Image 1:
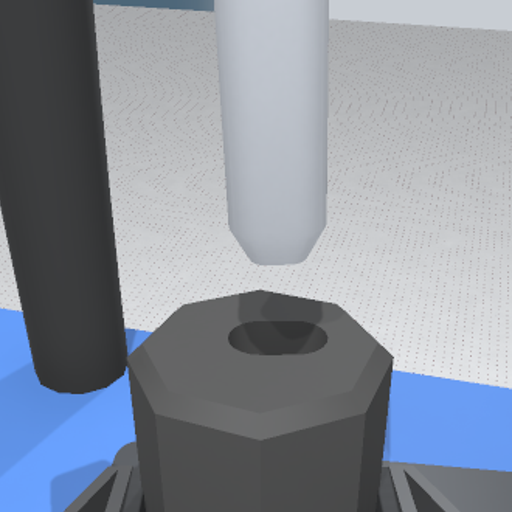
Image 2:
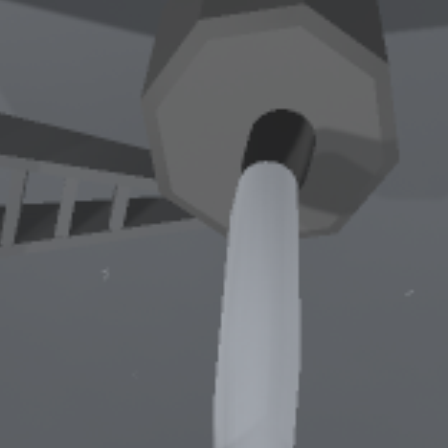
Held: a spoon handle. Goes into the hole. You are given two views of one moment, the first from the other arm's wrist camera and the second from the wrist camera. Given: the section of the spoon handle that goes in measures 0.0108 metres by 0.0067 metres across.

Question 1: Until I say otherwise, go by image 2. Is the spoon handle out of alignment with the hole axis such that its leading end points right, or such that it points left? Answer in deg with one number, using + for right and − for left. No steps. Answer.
0

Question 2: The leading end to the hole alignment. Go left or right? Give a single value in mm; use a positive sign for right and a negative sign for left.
1.6

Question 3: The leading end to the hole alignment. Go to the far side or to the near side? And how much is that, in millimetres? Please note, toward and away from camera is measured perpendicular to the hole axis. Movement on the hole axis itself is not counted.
0.4 mm to the far side

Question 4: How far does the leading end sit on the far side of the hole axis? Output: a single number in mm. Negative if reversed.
-0.4

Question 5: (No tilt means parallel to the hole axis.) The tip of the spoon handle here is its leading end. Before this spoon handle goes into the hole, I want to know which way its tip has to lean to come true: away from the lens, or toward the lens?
Toward the lens

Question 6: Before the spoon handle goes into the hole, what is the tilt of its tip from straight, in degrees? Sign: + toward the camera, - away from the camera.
-2°

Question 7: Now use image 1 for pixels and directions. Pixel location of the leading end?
(278, 257)

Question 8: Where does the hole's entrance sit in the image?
(277, 337)

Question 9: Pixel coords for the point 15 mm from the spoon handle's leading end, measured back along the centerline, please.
(274, 123)

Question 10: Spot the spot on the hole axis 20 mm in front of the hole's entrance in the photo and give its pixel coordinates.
(279, 178)

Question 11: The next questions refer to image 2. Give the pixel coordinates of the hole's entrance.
(278, 156)

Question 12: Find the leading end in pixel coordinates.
(263, 192)

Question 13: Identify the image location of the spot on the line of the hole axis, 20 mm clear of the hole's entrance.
(277, 228)

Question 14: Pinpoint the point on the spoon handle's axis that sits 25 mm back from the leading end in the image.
(260, 289)

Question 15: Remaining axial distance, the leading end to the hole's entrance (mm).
11.5 mm

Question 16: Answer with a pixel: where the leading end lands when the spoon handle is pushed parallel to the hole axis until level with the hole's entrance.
(265, 152)

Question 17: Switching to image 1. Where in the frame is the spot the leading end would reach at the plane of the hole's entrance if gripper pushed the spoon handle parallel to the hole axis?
(277, 344)

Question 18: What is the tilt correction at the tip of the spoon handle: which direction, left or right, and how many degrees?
Left, 2°

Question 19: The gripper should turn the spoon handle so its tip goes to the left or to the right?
So the tip goes to the left.
